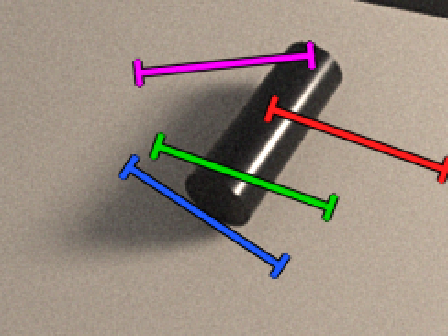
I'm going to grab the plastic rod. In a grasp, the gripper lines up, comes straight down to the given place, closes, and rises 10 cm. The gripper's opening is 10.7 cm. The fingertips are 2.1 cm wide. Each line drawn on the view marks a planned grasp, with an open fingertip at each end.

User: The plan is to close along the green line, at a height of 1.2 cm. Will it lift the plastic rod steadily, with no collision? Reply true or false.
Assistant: true
